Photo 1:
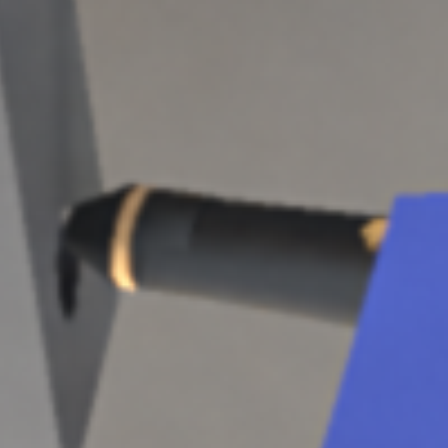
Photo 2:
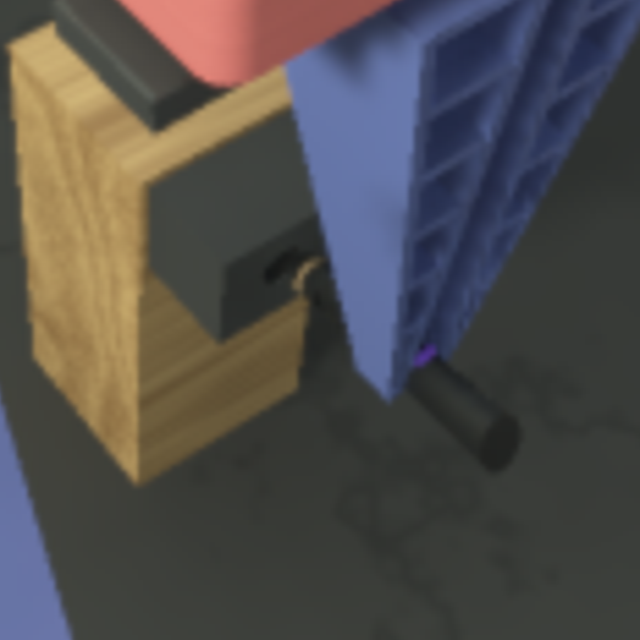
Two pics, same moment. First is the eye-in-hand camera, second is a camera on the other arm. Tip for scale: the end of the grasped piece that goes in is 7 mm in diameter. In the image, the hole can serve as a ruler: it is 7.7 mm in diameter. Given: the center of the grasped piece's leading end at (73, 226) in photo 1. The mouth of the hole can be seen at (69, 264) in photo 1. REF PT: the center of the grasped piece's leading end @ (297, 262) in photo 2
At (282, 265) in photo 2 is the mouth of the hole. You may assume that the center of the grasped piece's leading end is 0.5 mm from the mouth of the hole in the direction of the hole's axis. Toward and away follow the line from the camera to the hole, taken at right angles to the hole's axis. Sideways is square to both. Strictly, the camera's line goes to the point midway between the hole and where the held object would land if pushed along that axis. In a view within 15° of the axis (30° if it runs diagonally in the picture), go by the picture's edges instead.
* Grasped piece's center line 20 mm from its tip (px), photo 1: (336, 266)
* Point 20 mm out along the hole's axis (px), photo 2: (361, 347)
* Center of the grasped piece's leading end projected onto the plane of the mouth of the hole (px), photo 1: (65, 226)
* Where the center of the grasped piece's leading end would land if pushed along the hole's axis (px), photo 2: (295, 260)
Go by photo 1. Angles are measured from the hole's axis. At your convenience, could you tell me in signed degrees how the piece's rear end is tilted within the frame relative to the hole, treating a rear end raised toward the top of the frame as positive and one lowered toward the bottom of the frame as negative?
-11.5°
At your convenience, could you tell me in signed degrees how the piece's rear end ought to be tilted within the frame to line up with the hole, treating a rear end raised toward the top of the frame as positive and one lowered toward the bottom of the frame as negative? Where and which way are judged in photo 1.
+11.5°
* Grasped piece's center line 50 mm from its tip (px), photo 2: (496, 440)
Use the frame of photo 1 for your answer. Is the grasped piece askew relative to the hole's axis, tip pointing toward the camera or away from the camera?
Away
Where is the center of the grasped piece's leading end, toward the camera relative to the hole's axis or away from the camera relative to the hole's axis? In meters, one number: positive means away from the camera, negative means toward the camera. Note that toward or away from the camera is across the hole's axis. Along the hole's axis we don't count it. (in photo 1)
-0.001
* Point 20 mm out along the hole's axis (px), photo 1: (343, 244)
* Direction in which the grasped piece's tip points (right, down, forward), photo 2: [-0.46, -0.45, 0.77]
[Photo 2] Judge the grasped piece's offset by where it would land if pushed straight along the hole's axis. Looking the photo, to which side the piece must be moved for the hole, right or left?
Left
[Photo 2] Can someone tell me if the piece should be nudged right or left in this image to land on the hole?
It should be nudged left.
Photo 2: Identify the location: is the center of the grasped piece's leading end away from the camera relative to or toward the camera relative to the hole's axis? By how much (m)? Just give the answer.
Away, 0.002 m
